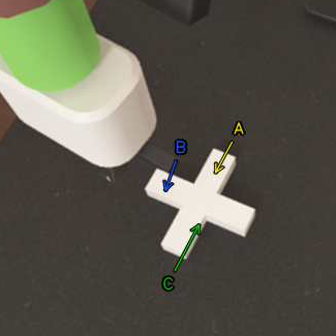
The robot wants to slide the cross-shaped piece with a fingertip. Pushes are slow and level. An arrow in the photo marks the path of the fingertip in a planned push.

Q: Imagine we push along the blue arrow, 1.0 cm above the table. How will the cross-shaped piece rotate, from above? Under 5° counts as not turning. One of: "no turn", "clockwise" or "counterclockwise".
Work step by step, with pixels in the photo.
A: The push goes from (175, 160) to (165, 190).
In the photo, it goes mostly down.
The center of mass is at (200, 202).
The push's line passes left of the center of mass.
Pushing down, left of the center of mass, turns it counterclockwise.
Answer: counterclockwise
